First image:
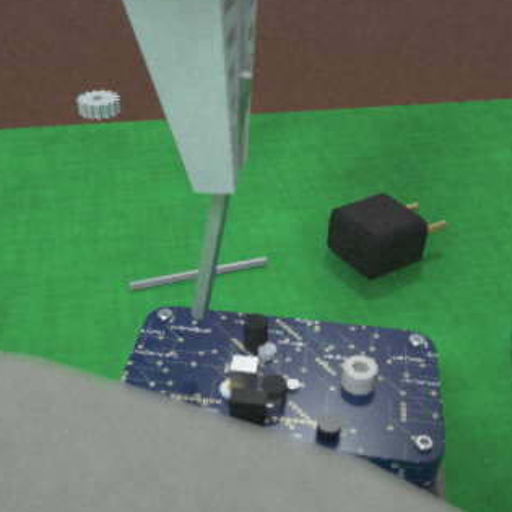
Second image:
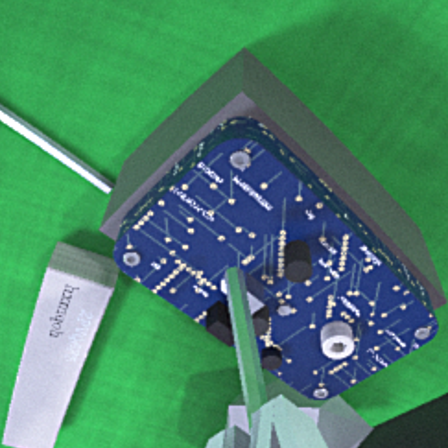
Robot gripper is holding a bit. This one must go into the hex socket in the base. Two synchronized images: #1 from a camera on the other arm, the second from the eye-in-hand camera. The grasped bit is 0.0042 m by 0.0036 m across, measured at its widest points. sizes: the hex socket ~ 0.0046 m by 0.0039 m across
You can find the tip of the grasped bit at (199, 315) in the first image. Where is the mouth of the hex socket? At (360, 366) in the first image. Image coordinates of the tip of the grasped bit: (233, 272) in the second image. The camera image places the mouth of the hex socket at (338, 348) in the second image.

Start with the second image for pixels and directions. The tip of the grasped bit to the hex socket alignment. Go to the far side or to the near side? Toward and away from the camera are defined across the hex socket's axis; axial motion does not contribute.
Far side

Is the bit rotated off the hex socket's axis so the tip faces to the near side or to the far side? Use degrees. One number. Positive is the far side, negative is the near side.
-7

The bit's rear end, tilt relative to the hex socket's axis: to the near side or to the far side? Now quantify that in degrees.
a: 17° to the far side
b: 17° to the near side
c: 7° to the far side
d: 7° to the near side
c

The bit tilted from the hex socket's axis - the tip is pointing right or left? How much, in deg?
Left, 7°

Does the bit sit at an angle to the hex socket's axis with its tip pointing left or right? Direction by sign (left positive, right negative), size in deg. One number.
+7

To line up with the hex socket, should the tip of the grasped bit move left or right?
Right

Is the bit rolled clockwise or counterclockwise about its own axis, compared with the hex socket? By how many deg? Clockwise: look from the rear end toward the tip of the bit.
Can't tell exactly from this view: probably between 10° clockwise and 18° counterclockwise. I'd look again from closer, or from another side.
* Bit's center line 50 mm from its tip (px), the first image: (232, 133)
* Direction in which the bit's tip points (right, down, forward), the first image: [-0.20, 0.74, 0.64]
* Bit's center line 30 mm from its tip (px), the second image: (252, 382)
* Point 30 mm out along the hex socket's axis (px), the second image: (351, 437)
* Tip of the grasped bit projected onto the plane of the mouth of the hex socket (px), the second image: (234, 249)
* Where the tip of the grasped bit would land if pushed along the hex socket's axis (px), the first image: (200, 340)

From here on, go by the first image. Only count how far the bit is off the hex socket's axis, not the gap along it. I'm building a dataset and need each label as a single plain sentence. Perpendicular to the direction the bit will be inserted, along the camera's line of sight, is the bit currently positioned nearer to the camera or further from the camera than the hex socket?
It is positioned further from the camera.

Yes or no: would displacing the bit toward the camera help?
Yes
